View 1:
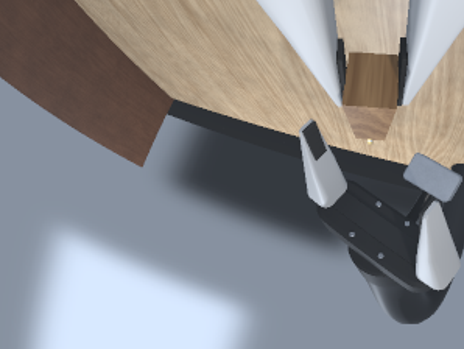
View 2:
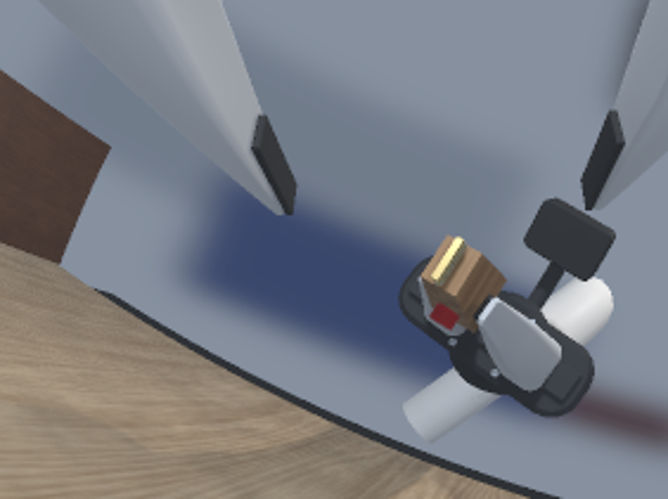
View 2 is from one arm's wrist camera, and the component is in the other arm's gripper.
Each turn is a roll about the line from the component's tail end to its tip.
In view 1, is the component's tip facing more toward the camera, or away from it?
away
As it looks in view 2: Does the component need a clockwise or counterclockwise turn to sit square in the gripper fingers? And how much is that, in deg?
5° clockwise
